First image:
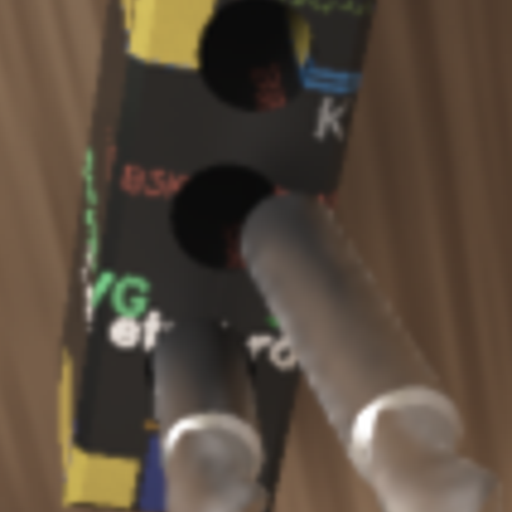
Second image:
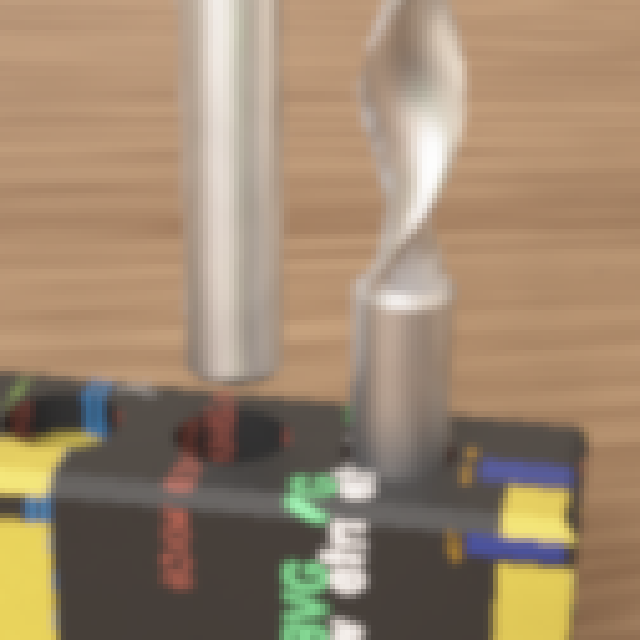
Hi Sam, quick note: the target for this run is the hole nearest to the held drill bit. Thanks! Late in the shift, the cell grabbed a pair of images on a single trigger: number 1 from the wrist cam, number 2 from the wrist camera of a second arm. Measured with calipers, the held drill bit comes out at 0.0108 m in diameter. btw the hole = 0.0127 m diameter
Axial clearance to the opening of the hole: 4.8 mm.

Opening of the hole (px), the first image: [227, 217]
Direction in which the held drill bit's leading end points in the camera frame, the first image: [-0.28, -0.56, 0.78]
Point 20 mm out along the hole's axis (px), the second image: [230, 273]
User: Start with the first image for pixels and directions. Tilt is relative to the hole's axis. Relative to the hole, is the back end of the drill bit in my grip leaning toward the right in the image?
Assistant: Yes
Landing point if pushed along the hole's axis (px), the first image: [283, 217]
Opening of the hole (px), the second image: [232, 435]
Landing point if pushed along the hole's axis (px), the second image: [235, 409]
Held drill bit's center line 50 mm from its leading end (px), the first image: [415, 454]
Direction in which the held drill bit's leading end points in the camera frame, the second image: [-0.08, 0.95, 0.32]
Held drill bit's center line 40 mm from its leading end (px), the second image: [230, 19]
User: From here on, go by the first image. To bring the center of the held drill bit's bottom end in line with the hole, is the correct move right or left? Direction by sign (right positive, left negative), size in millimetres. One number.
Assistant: -6.1
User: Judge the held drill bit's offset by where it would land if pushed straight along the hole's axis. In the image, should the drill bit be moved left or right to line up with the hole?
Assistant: Left
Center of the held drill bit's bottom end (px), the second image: [235, 372]
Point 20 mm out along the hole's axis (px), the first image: [240, 298]
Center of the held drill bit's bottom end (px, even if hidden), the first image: [287, 235]
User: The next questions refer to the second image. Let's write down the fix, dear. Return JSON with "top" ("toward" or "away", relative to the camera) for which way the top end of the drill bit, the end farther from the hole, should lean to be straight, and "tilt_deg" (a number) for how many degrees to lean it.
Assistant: {"top": "toward", "tilt_deg": 9}
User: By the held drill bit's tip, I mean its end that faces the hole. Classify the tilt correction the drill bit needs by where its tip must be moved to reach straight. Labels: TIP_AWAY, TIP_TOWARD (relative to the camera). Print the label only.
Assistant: TIP_AWAY
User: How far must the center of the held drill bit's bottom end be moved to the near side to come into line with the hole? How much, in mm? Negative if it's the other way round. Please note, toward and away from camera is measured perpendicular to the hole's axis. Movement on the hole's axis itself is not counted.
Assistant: +6.2
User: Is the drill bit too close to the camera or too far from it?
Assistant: Too far
